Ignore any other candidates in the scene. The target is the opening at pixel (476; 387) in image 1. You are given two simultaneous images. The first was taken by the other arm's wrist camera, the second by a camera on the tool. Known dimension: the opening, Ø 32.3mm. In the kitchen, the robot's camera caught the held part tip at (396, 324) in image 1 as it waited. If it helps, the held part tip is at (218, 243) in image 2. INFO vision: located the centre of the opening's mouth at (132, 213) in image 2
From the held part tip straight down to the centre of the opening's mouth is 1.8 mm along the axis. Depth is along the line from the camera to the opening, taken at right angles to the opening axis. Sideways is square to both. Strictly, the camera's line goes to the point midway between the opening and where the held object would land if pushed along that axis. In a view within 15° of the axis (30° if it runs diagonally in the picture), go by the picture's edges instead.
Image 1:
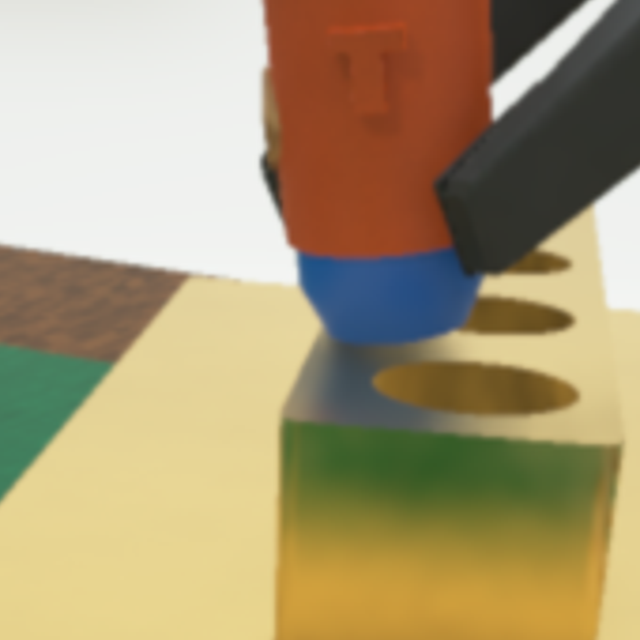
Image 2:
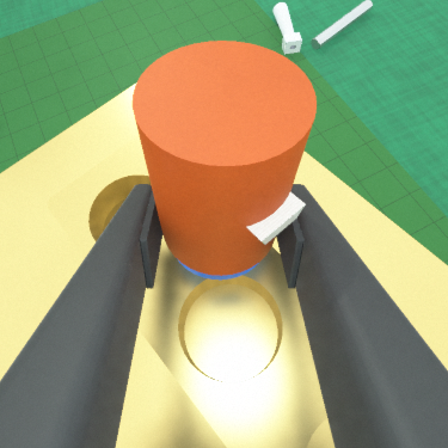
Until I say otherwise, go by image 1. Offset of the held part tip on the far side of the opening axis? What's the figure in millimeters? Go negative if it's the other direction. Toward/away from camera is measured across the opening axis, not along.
30.6
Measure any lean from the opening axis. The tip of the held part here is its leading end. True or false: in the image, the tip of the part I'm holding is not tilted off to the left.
True
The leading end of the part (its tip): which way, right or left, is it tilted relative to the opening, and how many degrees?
Right, 7°
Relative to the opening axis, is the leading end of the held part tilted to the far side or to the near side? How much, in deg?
Far side, 3°
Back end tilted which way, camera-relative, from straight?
Toward the camera.
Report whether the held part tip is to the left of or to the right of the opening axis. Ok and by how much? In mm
Left, 13.7 mm
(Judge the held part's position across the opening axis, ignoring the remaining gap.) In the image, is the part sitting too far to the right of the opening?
No
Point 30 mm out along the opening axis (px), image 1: (495, 173)
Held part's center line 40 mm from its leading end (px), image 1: (379, 55)
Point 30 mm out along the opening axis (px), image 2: (105, 169)
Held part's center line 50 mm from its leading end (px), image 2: (222, 139)
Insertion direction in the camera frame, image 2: [0.06, 0.43, 0.90]
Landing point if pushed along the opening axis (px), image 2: (218, 245)
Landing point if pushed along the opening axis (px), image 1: (395, 335)
